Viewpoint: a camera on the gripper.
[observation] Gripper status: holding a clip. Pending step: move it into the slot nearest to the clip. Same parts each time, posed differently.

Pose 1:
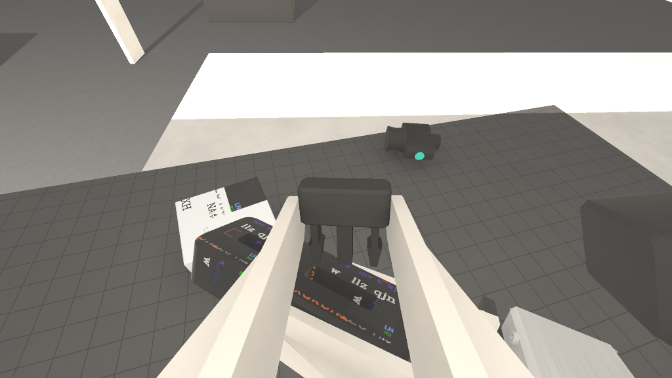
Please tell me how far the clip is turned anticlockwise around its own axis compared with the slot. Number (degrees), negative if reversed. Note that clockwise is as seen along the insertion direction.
18
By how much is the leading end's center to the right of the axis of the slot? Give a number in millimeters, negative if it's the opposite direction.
-1.3
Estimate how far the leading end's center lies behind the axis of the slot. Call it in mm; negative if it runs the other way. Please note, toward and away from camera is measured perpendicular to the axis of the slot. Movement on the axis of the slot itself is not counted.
5.1
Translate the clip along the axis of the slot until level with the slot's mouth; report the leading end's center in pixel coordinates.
(339, 277)

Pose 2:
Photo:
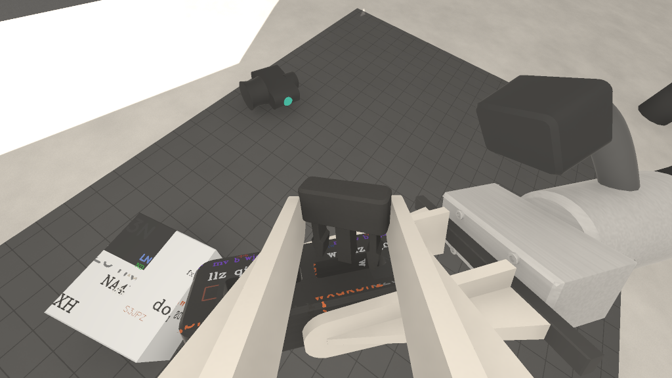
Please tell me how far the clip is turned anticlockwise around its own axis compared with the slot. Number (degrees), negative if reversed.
-34
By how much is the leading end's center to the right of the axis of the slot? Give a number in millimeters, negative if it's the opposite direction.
-0.6
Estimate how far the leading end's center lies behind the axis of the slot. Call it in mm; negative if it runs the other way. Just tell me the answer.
-0.2
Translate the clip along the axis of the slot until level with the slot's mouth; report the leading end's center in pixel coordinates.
(347, 264)

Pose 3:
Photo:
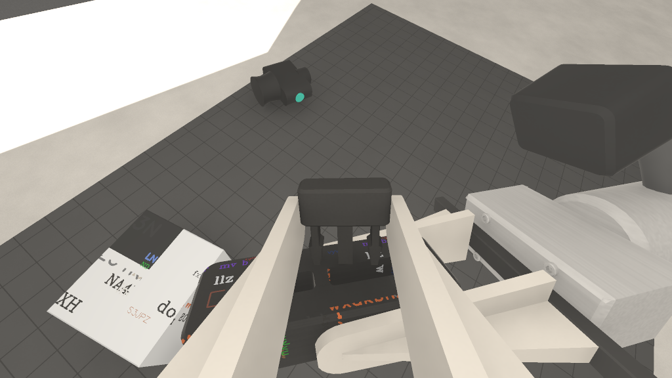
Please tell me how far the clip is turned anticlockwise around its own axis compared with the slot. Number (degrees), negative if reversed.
-14
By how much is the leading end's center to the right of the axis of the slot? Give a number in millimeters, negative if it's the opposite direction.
-8.0
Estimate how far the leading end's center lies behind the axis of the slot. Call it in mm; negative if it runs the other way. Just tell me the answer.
5.6
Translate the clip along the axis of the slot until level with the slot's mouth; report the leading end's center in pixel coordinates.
(345, 259)

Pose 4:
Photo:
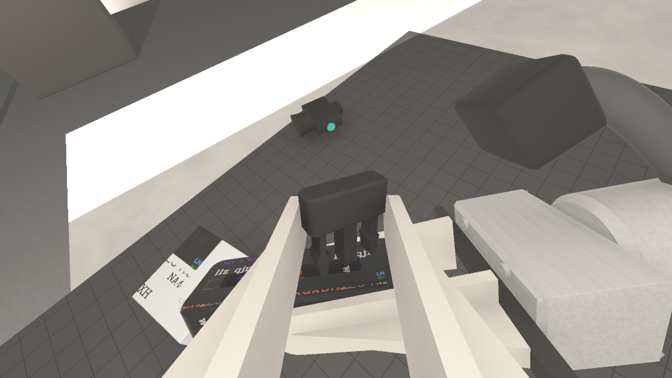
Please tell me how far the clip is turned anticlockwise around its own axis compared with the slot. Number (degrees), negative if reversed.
32
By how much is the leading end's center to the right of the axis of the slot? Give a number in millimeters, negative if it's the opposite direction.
8.0
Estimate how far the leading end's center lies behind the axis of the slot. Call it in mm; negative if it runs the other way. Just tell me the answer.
-7.7
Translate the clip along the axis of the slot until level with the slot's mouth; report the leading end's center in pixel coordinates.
(349, 274)

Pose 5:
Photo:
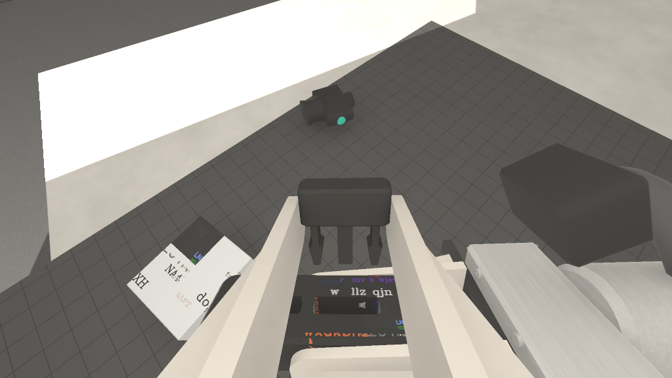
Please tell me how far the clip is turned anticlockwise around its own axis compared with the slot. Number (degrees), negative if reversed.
0
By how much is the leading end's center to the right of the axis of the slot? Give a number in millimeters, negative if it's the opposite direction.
0.0
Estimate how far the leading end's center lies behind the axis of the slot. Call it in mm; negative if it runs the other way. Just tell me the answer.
0.0
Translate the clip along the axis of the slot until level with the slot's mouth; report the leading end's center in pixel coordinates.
(346, 305)

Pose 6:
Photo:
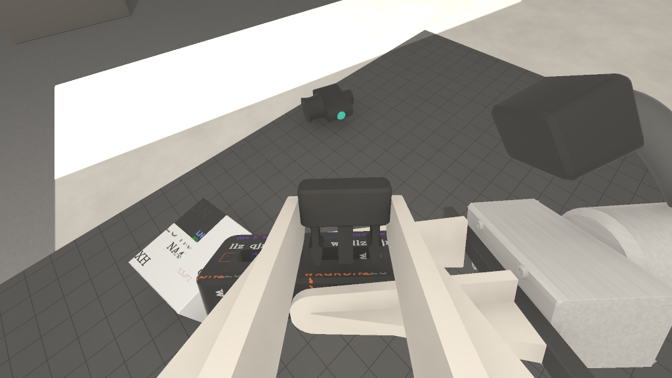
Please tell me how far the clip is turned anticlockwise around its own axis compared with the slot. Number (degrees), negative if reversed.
2
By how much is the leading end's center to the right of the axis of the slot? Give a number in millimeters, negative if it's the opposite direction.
-0.7
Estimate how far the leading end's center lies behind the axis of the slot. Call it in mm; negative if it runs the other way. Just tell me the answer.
-10.1
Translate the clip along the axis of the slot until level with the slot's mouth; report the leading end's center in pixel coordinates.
(346, 267)

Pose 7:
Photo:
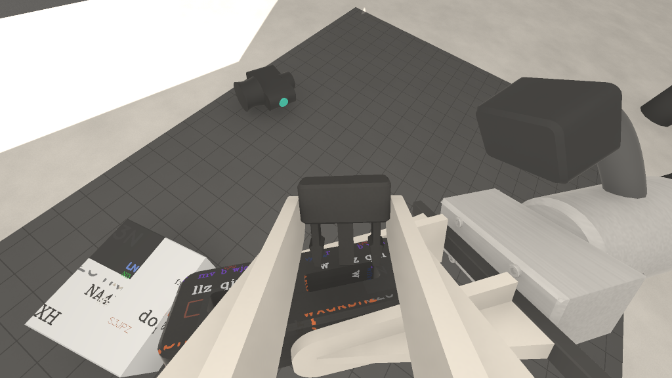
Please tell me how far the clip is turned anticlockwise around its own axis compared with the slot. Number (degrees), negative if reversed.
-16
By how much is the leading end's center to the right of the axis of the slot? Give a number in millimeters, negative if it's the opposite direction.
2.1
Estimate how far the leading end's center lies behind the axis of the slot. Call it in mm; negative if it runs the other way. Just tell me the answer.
2.4
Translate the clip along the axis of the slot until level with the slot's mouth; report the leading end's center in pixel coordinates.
(347, 271)

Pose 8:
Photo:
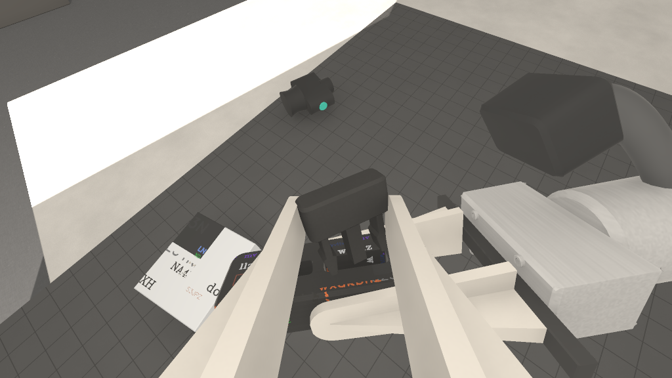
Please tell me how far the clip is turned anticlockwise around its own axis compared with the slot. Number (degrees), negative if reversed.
19
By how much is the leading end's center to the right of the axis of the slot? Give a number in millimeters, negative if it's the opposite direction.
0.7
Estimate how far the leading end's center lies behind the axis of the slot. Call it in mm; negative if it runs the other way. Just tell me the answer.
-11.1
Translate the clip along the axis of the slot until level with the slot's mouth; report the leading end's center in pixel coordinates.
(359, 278)
